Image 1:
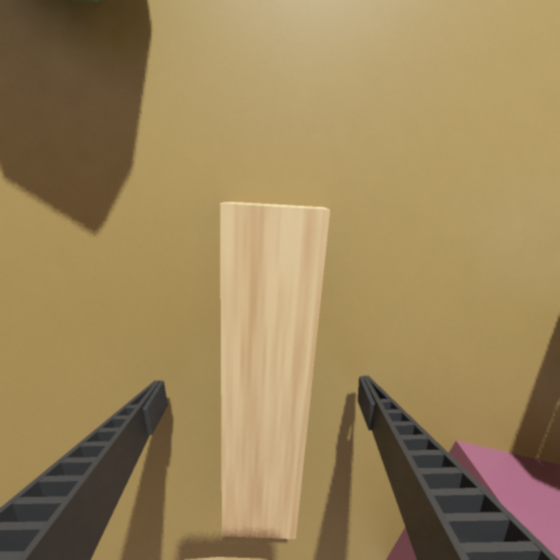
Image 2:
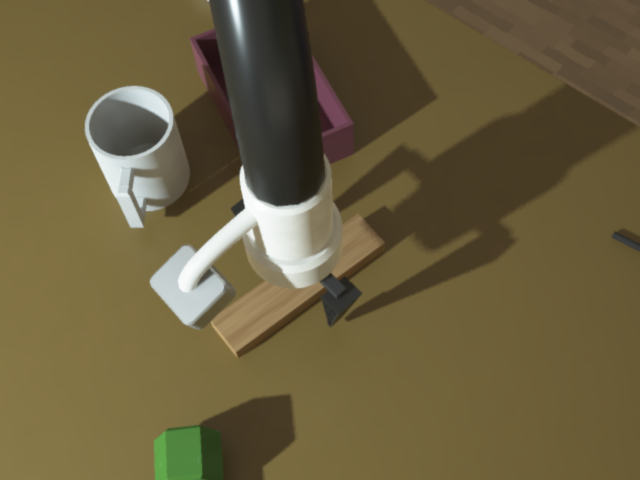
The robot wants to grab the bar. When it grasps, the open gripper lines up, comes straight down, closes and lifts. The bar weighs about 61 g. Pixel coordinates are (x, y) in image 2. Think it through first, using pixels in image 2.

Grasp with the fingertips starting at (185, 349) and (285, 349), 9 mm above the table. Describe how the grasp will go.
Way in: clear.
The fingers overlap it by 7 mm from their tips.
They meet a corner or a slope.
That's too steep for friction to hold.
Answer: It slips out as the fingers close.
